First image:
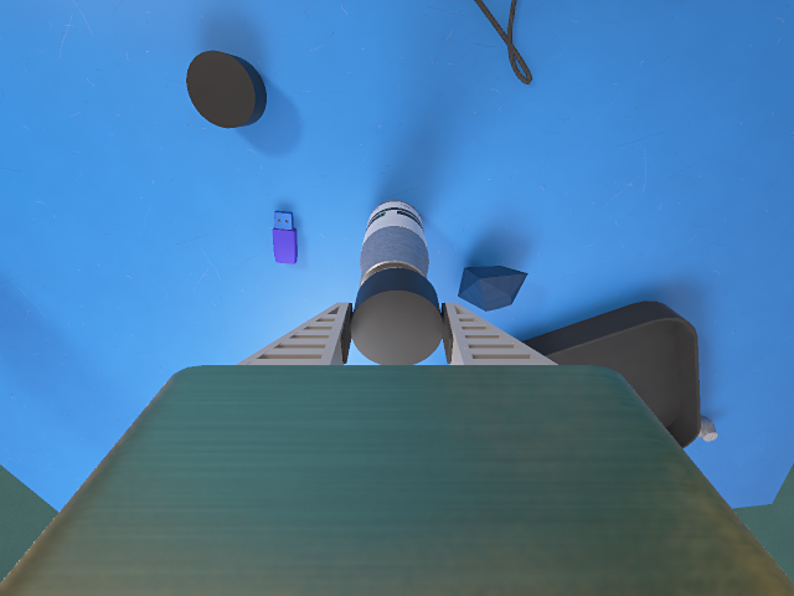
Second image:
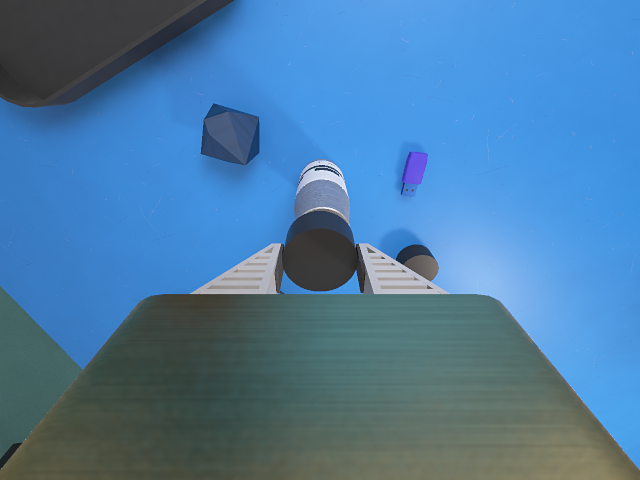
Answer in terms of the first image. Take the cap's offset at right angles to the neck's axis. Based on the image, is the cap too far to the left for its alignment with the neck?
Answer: No
